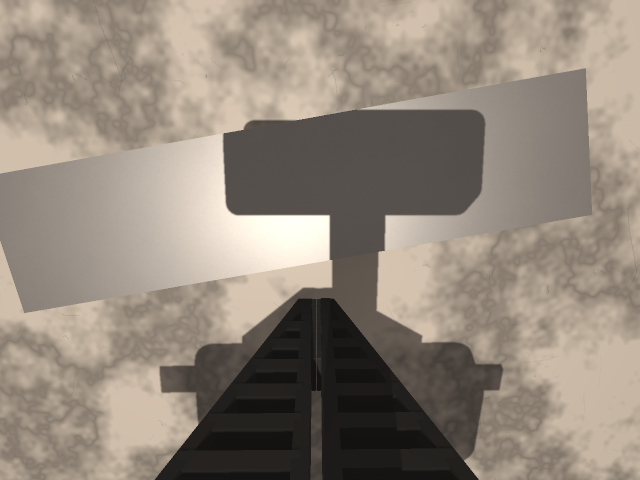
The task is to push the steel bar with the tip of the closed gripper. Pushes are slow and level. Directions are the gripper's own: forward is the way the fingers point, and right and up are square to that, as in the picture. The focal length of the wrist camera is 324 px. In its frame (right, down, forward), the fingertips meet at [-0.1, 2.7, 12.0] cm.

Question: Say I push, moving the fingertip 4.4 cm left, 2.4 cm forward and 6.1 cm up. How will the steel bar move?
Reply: It slides, and turns clockwise by about 30° (seen from above).

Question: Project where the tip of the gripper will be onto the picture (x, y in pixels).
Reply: [187, 129]

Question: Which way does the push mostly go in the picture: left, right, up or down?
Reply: up

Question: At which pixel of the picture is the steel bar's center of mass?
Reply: [294, 195]

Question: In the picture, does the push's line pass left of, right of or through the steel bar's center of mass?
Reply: Left of it

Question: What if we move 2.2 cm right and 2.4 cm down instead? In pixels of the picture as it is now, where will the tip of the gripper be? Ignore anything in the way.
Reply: [370, 357]
